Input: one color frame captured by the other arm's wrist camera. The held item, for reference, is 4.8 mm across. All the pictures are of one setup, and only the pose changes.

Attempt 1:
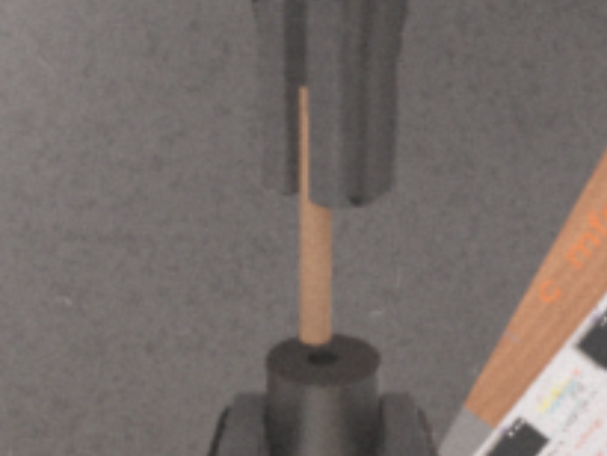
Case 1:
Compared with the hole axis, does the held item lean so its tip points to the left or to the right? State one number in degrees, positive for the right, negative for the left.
-1.0
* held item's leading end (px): [314, 338]
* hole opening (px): [323, 358]
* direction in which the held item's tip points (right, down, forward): [-0.01, 0.93, 0.36]

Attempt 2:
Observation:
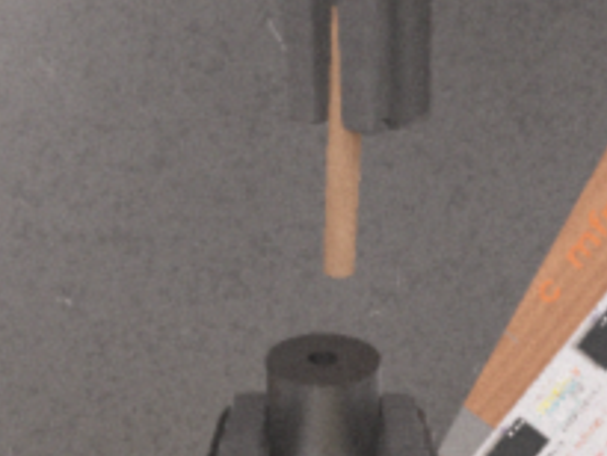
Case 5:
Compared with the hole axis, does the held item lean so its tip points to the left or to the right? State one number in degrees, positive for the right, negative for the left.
-2.1
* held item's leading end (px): [338, 270]
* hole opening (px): [323, 358]
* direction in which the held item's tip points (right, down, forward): [-0.03, 0.90, 0.43]

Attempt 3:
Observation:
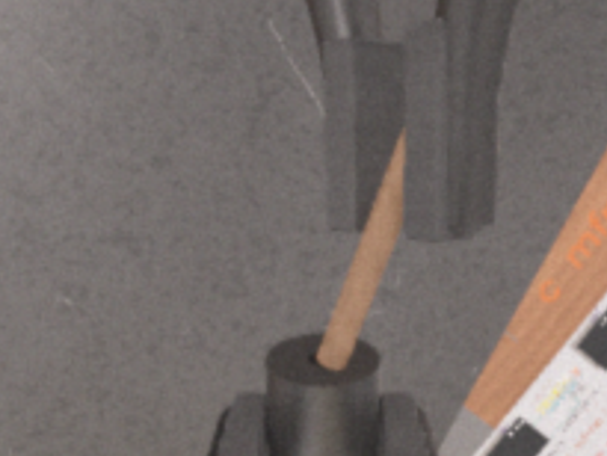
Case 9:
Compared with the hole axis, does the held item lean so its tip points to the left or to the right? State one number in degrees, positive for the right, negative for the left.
-18.3
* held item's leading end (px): [331, 360]
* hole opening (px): [323, 358]
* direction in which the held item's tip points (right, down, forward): [-0.30, 0.85, 0.44]

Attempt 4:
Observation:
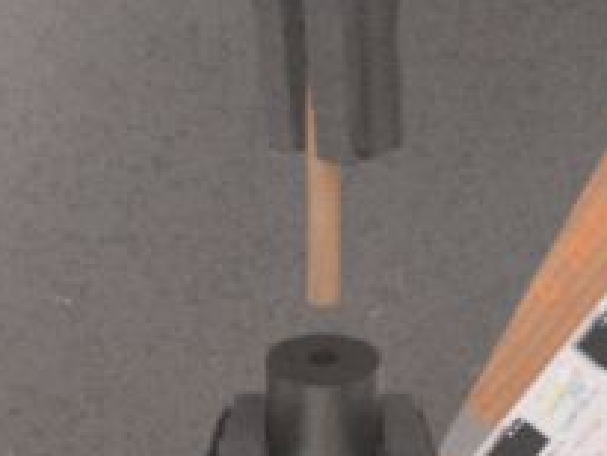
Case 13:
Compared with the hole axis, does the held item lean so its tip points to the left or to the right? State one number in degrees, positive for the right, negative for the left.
-0.3
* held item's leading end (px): [323, 299]
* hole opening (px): [323, 358]
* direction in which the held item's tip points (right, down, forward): [0.00, 0.93, 0.36]

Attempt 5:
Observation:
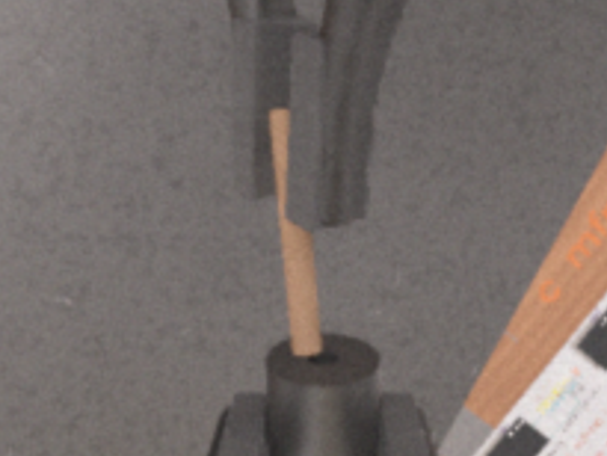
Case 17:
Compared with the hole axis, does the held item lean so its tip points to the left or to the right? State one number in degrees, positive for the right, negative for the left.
4.4
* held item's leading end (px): [307, 350]
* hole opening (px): [323, 358]
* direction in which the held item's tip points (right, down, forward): [0.09, 0.97, 0.24]

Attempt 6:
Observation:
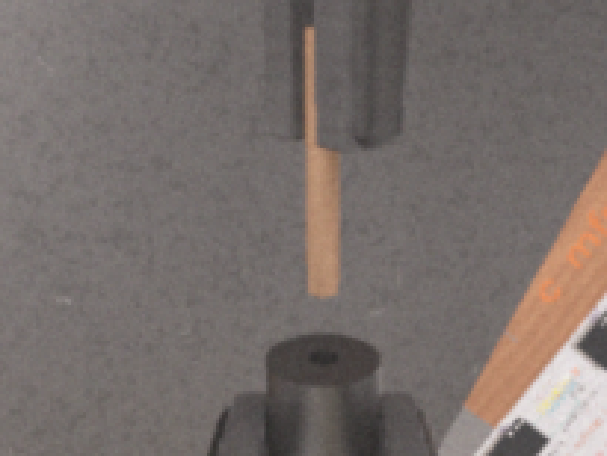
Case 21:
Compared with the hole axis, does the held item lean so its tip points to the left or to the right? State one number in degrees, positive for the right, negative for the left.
0.0
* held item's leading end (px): [322, 291]
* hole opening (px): [323, 358]
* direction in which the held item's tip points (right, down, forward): [0.01, 0.92, 0.39]
